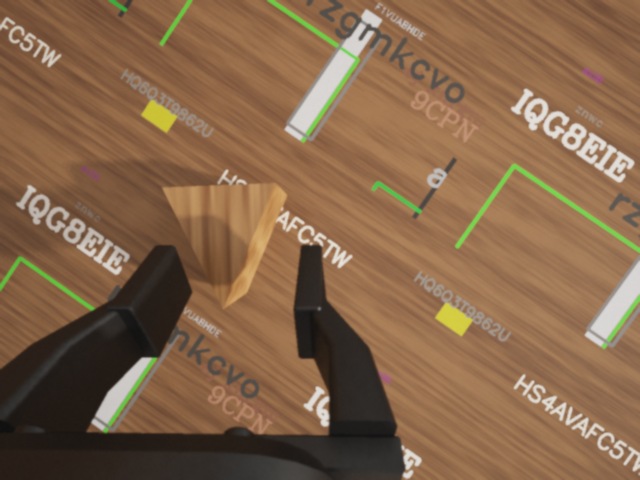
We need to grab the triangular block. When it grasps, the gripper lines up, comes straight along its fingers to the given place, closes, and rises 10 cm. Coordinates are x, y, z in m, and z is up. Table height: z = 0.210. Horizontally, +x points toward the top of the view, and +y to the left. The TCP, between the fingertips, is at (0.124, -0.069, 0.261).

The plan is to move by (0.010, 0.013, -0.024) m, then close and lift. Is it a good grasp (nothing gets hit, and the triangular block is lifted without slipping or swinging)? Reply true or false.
true
